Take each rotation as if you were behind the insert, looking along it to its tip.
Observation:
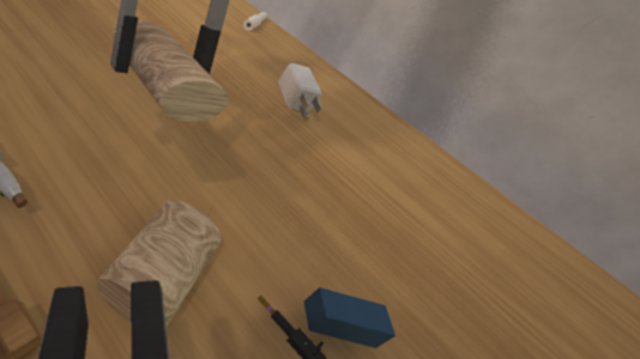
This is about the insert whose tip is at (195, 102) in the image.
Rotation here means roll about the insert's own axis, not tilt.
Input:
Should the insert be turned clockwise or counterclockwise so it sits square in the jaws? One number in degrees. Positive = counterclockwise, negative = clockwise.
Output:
-7
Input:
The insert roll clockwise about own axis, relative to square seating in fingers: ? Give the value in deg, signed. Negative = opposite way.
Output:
-7
